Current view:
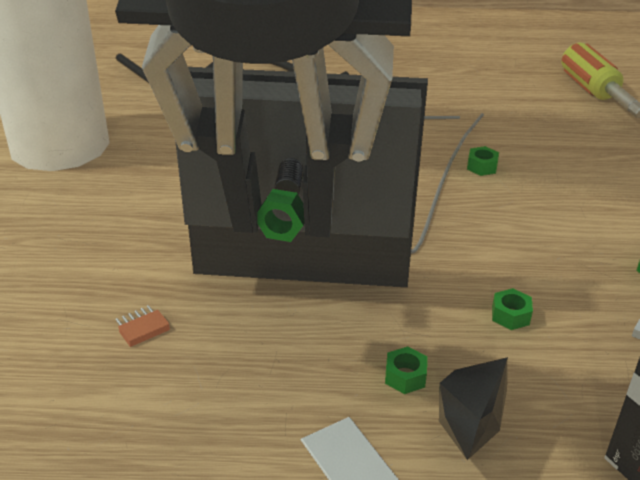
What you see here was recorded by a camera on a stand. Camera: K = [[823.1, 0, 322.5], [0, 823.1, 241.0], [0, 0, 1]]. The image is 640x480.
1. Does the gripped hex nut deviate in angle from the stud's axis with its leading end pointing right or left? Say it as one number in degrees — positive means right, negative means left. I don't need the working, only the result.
10

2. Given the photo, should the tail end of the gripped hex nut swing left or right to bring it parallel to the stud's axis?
Right
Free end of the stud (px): (286, 189)
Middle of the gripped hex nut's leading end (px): (285, 209)
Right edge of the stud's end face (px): (299, 192)
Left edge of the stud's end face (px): (274, 187)
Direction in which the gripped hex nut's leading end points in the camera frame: [0.26, -0.55, 0.79]
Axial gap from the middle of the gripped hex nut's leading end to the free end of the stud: 15 mm
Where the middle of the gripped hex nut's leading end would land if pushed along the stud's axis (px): (289, 190)
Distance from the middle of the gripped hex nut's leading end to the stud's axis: 1 mm
